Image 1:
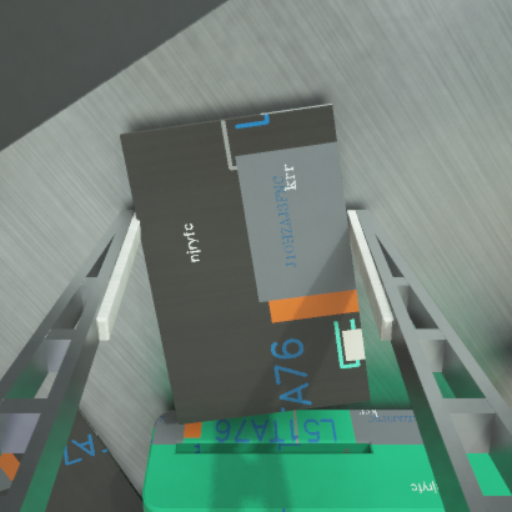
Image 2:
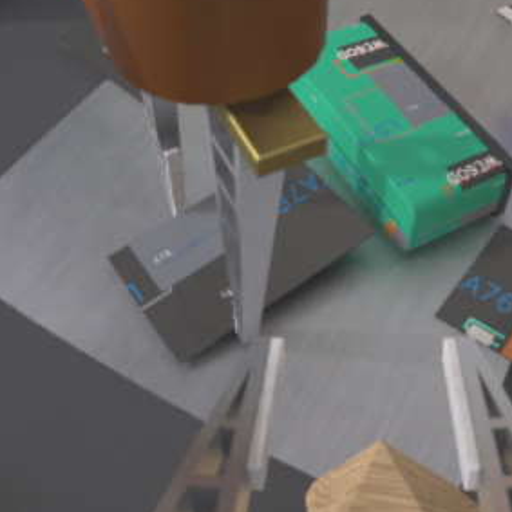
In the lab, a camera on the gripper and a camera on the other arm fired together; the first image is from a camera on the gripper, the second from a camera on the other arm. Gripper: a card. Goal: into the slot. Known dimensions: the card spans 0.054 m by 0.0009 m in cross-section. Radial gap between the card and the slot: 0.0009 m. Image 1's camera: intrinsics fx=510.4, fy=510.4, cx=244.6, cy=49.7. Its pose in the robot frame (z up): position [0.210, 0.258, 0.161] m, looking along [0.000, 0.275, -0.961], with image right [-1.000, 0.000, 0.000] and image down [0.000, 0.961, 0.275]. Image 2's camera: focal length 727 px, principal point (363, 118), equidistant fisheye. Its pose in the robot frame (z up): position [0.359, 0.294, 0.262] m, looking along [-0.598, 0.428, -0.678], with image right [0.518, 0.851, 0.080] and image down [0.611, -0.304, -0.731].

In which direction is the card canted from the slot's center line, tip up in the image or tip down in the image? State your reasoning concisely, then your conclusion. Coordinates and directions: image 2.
Tip at (330, 187)
50 mm back along its center line: (223, 256)
If it were straight, that would be at (211, 233)
The difference has a component of 25.6 px down in the image
At about 2.74 px/mm, that's 25.6 / 2.74 = 9.3 mm
Its back end leans asin(9.3 / 50) = 11° that way, so its tip points up in the image
So: up
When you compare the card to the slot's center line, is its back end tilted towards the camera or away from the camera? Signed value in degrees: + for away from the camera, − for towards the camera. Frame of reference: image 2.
0
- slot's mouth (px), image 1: (273, 446)
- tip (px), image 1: (274, 412)
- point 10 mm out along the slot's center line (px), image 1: (273, 420)
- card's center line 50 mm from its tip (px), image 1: (246, 249)
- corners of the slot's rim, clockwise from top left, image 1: (176, 442), (369, 442), (371, 451), (175, 451)
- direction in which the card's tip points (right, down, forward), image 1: [0.15, 0.97, 0.17]
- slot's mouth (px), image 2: (359, 176)
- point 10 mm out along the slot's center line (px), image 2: (337, 185)
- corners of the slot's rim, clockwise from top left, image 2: (325, 130), (398, 223), (398, 227), (325, 134)
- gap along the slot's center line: 13.2 mm
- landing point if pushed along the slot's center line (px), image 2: (359, 176)
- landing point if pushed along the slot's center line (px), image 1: (273, 447)
